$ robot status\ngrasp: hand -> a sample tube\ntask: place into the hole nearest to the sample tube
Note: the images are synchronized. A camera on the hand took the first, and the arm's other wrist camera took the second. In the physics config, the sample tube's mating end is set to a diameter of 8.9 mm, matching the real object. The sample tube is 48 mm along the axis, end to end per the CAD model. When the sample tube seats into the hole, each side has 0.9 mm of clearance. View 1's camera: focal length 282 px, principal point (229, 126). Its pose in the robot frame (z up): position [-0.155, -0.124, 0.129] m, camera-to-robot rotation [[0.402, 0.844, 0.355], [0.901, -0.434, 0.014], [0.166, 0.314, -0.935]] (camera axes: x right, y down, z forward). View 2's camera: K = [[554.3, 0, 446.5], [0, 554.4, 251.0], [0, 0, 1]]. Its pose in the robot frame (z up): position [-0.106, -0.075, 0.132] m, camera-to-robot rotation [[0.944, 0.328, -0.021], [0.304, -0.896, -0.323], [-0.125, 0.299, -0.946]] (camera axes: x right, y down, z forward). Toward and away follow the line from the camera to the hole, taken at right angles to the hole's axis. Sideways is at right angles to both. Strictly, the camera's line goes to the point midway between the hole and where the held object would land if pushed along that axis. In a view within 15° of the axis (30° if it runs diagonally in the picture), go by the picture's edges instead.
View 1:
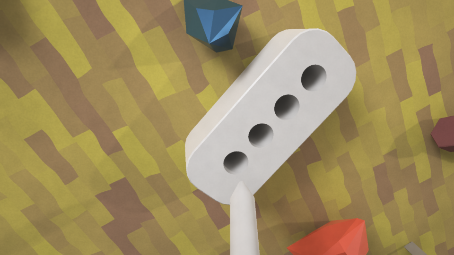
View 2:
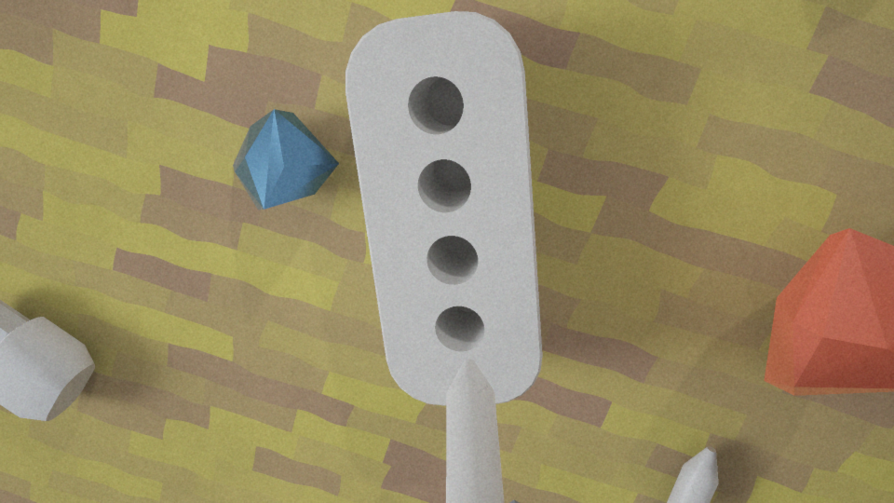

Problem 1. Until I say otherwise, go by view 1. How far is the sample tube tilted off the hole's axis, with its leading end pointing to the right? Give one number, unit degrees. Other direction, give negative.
15
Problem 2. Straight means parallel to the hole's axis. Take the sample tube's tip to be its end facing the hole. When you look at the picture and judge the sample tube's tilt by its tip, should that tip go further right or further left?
The tip should go further left.
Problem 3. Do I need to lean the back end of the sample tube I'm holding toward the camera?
Yes.
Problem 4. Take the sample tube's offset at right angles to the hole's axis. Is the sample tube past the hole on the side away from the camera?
Yes
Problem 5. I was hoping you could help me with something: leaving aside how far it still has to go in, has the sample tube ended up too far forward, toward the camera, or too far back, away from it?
back
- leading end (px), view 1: (241, 183)
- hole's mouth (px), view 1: (236, 163)
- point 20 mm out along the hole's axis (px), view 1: (246, 187)
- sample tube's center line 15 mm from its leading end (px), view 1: (243, 216)
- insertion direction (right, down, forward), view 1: [-0.17, -0.31, 0.93]
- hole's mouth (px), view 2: (459, 329)
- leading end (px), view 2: (469, 362)
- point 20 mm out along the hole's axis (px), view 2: (448, 377)
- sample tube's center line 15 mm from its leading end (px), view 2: (471, 427)
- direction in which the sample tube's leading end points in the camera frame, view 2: [0.00, -0.59, 0.81]
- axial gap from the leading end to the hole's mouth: 10.2 mm
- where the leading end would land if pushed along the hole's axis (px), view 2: (473, 339)
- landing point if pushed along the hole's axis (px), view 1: (236, 170)
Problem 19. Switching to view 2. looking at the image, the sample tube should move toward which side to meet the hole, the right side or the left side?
the left side
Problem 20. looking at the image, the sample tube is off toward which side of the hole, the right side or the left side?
the right side
